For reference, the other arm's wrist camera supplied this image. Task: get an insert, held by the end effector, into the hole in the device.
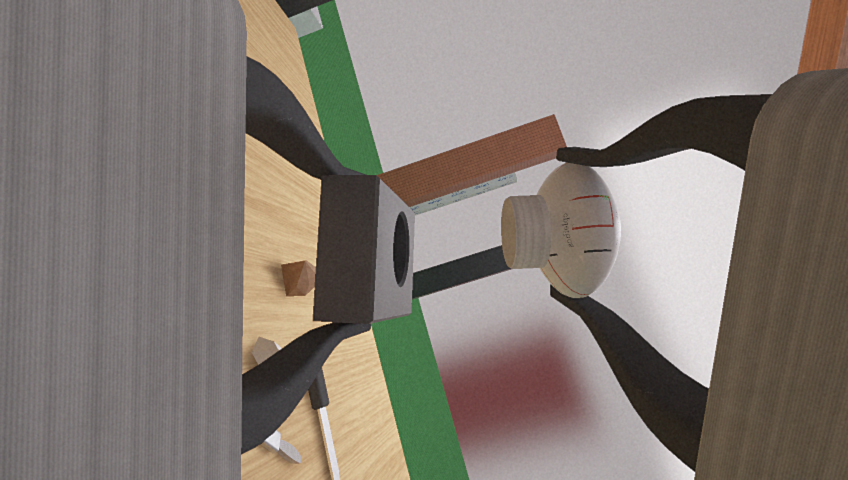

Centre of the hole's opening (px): x=401, y=249
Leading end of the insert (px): x=507, y=232
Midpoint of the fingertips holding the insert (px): x=559, y=223
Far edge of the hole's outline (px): x=408, y=248
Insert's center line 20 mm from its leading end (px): x=572, y=229
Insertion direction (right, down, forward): [-0.99, -0.01, 0.17]
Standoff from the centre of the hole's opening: 33.8 mm
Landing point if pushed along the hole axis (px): x=400, y=231
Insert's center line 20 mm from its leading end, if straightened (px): x=575, y=233

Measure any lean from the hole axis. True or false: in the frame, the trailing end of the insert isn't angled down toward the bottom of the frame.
True

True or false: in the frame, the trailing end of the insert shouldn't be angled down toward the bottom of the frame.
False

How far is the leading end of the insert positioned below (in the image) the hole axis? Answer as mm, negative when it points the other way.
-5.6

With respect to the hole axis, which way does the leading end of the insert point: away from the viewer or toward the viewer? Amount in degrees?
11° toward

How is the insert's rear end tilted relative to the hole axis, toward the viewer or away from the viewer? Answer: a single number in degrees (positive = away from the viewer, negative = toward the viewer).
11

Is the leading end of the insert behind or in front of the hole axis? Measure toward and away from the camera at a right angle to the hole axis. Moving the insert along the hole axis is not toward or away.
In front
